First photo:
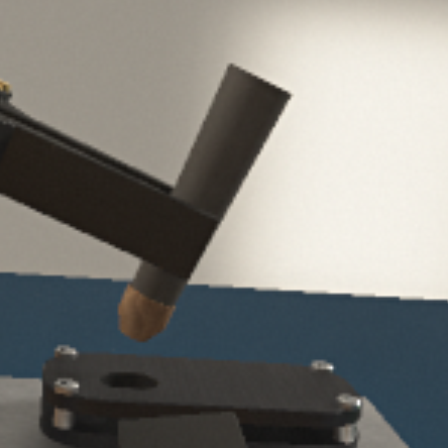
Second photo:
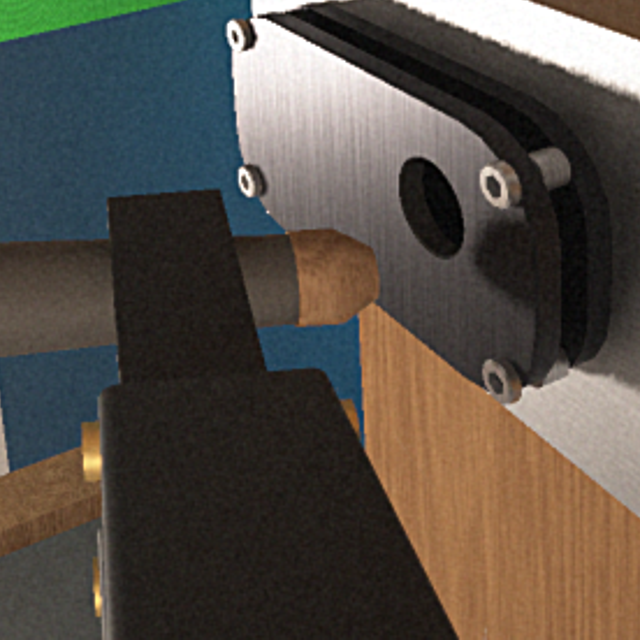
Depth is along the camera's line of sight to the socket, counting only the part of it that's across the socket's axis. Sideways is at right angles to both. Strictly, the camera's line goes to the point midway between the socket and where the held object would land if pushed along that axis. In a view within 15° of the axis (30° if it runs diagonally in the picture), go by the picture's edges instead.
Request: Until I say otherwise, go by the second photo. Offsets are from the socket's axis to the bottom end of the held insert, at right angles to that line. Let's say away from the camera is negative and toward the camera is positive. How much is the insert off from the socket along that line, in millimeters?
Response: -4.9 mm

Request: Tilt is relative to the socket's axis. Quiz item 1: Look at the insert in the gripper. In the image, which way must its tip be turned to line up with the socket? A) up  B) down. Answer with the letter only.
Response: A

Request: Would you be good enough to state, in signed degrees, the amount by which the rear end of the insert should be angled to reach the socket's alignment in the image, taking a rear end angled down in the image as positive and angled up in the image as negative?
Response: +14°

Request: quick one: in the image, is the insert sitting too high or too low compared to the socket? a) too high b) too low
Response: b

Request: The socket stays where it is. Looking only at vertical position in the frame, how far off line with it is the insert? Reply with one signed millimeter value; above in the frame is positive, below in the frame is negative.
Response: -5.7 mm

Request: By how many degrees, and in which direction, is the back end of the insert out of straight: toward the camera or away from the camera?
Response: 16°, away from the camera

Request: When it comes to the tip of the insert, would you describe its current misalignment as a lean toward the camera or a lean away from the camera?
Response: Toward
